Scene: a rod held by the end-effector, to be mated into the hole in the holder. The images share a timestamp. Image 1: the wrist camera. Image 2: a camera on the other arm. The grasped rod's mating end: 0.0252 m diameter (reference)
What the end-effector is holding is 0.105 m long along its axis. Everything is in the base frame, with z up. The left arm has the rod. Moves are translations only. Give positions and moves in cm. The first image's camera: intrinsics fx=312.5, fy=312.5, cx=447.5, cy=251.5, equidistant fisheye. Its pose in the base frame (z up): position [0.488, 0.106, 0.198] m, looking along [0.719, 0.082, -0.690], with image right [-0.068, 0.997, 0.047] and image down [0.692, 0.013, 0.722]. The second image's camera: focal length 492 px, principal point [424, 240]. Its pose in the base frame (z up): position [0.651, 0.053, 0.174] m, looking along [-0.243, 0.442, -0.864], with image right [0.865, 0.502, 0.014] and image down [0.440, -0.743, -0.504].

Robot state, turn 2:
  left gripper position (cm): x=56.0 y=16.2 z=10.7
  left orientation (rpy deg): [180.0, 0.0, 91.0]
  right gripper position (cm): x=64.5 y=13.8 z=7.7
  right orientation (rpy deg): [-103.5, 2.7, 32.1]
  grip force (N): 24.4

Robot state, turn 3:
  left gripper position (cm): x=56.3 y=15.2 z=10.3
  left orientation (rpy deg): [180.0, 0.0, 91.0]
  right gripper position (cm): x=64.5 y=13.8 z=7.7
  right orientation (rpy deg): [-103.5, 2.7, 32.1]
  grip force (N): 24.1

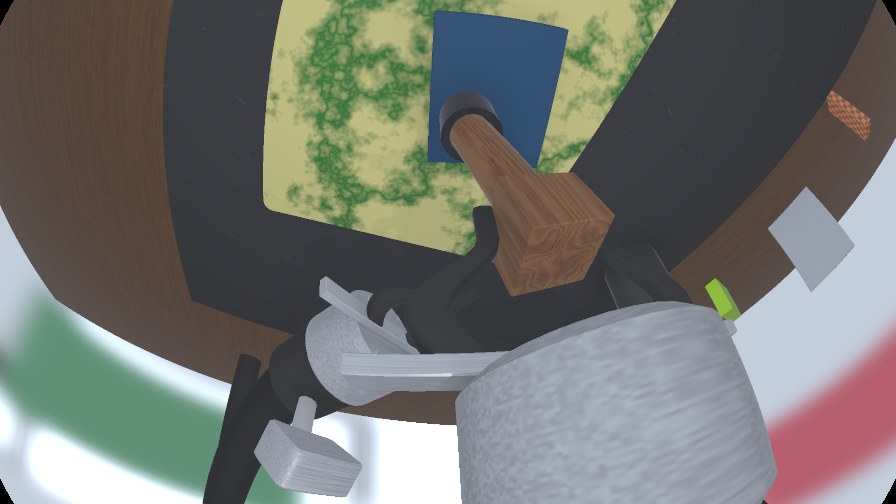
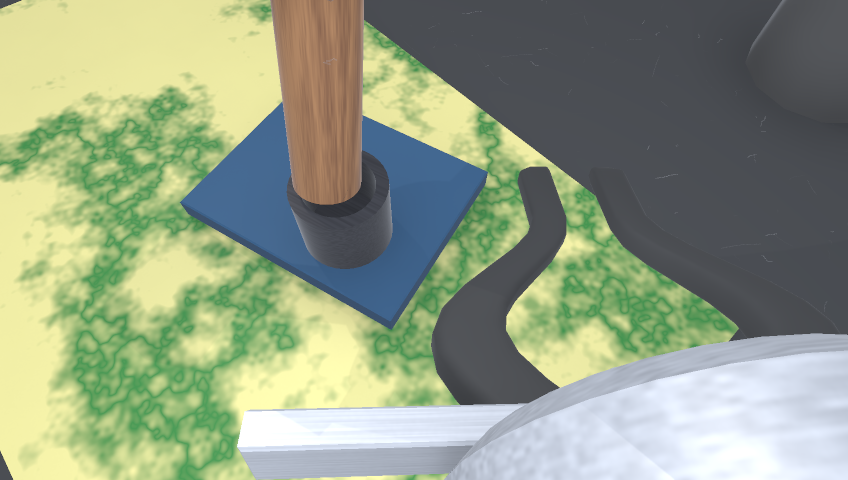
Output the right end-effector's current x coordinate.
64.5 cm
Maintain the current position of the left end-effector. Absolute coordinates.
x=56.3 y=15.2 z=10.3
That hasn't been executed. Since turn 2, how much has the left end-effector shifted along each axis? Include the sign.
x=0.3 y=-1.0 z=-0.4
